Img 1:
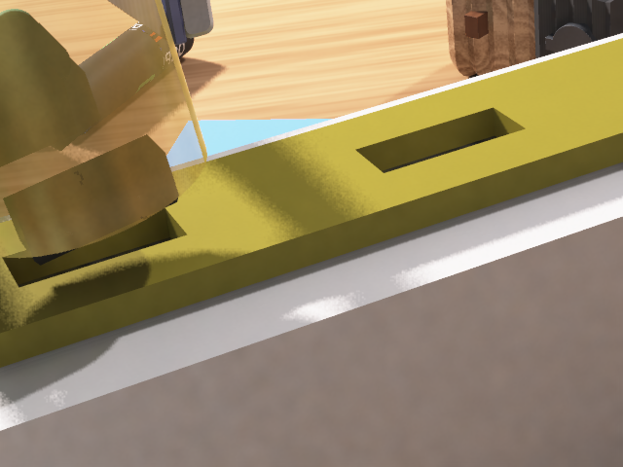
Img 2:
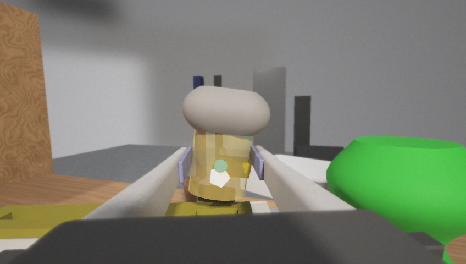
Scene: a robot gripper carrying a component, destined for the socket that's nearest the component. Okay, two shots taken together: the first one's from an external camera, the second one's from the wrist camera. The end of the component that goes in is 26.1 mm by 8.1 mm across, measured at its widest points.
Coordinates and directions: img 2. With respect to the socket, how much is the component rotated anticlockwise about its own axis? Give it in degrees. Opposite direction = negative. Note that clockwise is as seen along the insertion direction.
2
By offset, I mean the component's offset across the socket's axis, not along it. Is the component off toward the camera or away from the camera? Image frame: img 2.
away from the camera
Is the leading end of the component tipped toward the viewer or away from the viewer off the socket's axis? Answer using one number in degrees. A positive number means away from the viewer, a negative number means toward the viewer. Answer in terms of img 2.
-1
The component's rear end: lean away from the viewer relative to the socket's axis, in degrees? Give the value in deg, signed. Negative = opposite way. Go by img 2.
1
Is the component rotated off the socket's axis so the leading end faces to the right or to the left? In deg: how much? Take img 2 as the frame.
left, 8°
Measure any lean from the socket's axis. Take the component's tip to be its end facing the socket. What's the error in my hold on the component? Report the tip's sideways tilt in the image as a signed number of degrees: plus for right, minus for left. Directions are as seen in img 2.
-8°
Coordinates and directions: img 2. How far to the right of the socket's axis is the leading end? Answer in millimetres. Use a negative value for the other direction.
-0.7
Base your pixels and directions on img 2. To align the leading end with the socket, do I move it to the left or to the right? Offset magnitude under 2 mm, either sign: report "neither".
neither
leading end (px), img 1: (101, 223)
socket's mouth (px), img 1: (94, 246)
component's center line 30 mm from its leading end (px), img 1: (44, 66)
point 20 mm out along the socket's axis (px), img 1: (72, 141)
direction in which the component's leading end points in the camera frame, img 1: [0.22, 0.81, 0.54]
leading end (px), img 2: (215, 200)
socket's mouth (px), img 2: (217, 212)
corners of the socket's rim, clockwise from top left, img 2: (197, 208), (237, 208), (238, 215), (194, 216)
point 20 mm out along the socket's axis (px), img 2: (216, 184)
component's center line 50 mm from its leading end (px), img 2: (223, 132)
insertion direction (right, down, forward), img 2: [0.01, 0.99, 0.10]
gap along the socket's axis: 6.4 mm
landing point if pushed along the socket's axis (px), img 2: (216, 209)
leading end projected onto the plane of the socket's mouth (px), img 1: (108, 256)
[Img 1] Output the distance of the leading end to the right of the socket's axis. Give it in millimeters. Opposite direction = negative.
2.0
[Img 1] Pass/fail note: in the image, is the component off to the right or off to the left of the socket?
Off to the right
